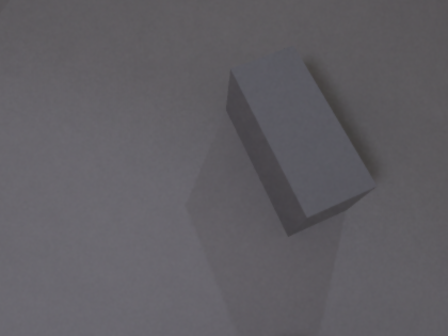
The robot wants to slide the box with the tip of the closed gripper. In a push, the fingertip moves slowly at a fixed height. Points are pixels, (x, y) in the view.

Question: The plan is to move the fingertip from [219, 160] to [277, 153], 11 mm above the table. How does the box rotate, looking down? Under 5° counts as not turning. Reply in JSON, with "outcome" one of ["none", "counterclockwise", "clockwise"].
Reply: {"outcome": "none"}
